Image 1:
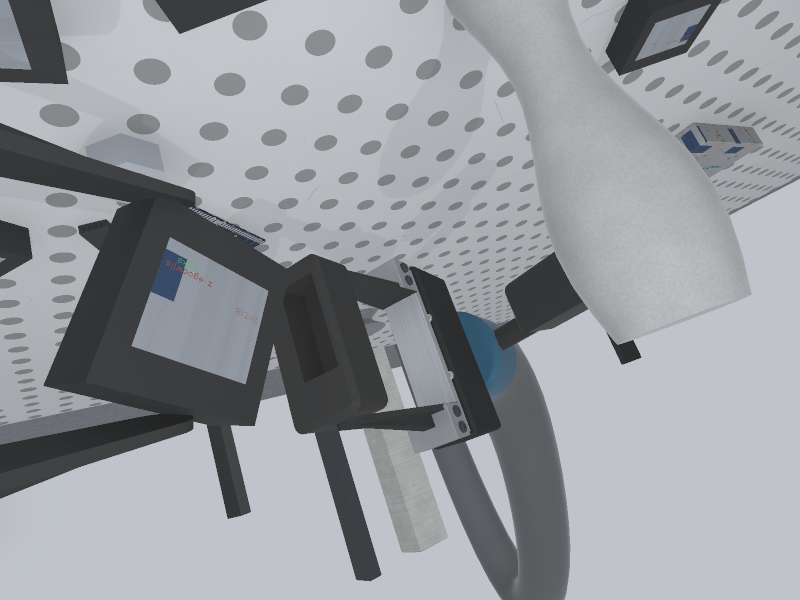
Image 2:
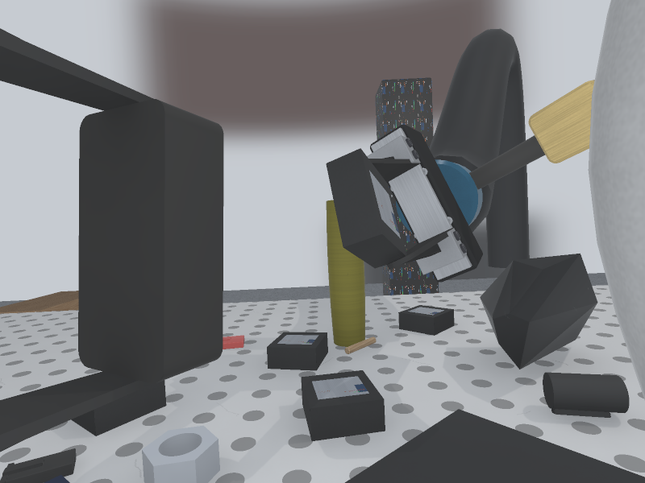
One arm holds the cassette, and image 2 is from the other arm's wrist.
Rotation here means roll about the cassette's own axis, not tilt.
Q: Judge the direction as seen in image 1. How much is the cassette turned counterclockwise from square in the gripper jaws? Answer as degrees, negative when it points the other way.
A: 8

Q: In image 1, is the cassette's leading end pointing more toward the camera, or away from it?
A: away
